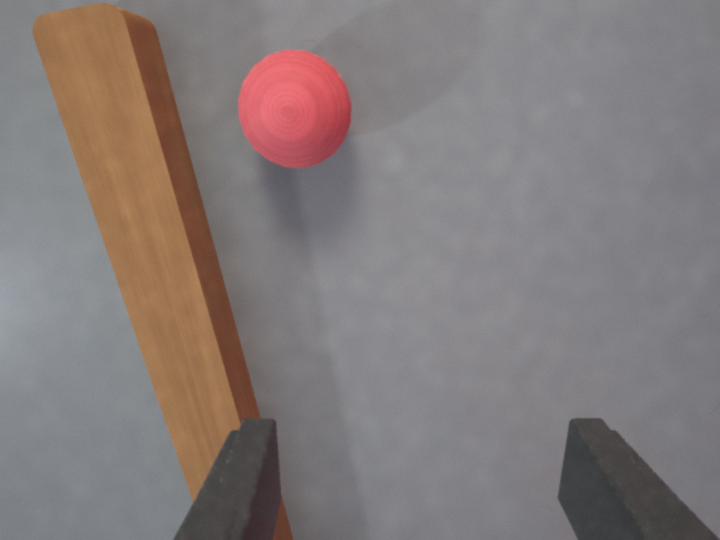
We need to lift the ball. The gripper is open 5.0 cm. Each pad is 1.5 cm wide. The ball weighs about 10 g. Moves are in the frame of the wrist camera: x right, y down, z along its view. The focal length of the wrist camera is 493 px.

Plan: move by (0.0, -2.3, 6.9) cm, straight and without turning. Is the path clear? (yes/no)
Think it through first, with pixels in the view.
Path of the gripper's tip: (420, 459) to (395, 302)
Height above the table: 9.2 cm to 2.0 cm
Nothing is in the way.
Answer: yes

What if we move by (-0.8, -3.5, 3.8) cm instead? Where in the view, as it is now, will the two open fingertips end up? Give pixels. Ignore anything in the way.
(271, 263) and (467, 262)

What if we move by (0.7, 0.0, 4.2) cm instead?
(333, 398) and (524, 398)
